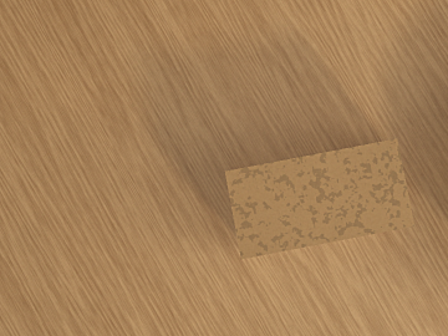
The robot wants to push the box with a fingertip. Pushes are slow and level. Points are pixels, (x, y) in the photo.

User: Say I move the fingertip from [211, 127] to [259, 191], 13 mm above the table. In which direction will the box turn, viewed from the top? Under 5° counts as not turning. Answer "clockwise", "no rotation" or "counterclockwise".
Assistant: counterclockwise
